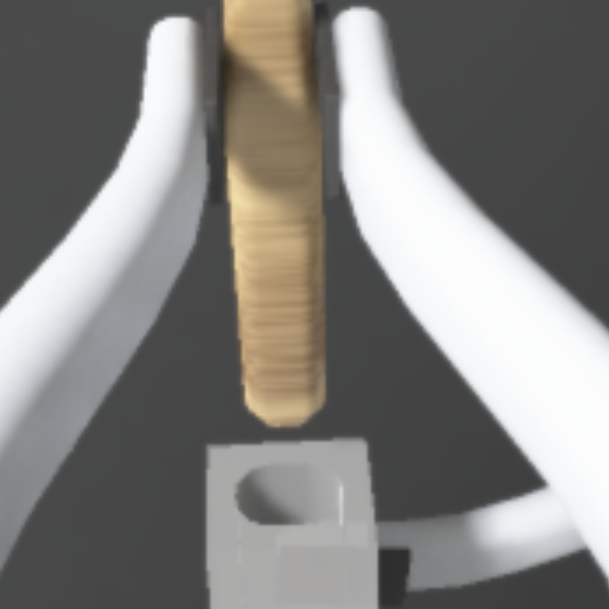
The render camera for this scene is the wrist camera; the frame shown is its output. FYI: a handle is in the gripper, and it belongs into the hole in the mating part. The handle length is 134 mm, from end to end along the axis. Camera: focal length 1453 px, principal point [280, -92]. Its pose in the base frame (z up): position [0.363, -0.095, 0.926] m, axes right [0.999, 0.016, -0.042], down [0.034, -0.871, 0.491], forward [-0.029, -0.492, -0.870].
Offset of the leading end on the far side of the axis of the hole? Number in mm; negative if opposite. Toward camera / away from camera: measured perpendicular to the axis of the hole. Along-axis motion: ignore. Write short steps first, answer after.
Leading end at [286, 413], hole at [289, 493]
Gap along the axis ≈ 12.6 mm
Pushed straight in, it lands at [289, 483]
Its miss has a component of 9.7 px farther from the camera
Scale that way ≈ 6.14 px/mm
Offset = 9.7 / 6.14 = 1.6 mm
Answer: 1.6
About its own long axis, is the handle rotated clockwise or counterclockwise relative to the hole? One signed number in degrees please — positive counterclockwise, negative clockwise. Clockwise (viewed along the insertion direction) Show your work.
Across its leading end, its midline runs from [262, 414] to [309, 412]
Matched to the hole, that would run from [262, 414] to [309, 412]
So it's rolled about 0°
Answer: 0
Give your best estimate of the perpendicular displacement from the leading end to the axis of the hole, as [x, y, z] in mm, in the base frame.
[0.0, 0.1, 1.6]
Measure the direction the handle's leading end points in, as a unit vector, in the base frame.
[0.04, -0.99, -0.15]
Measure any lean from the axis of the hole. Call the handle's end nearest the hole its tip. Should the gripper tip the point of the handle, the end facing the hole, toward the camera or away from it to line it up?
Toward the camera
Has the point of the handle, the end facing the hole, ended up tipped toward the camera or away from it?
Away from it
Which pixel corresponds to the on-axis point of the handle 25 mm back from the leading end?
[280, 290]
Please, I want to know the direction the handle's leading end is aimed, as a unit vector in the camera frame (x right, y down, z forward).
[0.03, 0.79, 0.61]
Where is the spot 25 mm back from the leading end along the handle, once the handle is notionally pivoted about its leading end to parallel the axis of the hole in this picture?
[278, 260]
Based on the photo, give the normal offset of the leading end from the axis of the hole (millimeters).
1.6
